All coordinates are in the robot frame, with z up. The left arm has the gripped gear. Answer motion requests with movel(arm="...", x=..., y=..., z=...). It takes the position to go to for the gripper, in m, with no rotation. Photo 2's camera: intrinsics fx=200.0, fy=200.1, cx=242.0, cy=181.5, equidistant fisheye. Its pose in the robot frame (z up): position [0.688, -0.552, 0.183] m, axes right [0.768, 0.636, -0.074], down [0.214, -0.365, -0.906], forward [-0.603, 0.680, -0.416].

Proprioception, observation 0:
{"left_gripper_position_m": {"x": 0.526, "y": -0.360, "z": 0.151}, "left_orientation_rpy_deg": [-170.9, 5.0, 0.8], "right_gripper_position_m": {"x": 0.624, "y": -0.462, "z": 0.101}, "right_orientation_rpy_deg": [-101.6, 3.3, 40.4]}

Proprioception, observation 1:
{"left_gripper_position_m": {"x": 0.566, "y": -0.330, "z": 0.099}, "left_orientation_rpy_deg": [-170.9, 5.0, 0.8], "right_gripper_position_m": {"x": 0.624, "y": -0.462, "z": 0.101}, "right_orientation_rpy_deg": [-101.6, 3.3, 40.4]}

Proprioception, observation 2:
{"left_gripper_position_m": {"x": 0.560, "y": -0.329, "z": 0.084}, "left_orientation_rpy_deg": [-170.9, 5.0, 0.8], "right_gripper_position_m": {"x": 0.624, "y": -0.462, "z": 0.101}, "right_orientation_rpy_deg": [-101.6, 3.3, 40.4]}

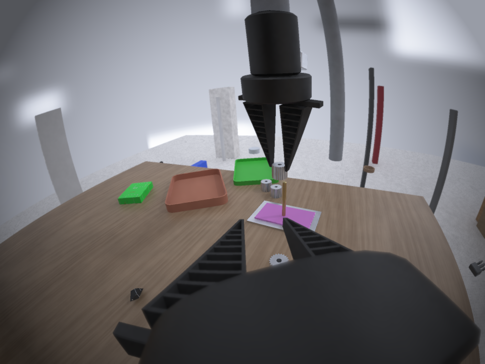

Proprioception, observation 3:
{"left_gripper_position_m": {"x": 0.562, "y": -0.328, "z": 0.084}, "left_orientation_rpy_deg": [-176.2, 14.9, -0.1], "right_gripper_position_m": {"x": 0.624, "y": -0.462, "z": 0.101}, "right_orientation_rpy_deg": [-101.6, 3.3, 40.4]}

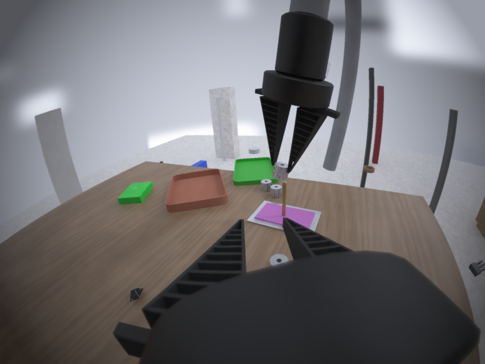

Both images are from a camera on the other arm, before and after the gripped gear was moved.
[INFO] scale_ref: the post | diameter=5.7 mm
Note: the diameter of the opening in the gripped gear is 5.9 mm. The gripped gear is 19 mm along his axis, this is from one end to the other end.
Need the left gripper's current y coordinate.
-0.328

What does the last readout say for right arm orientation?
[-101.6, 3.3, 40.4]
